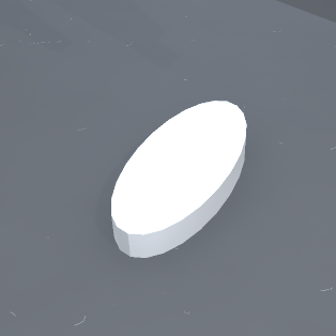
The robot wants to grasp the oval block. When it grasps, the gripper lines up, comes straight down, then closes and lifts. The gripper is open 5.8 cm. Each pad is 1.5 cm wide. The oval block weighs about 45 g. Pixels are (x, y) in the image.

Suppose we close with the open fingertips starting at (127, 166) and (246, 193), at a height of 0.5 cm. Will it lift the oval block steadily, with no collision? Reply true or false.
true
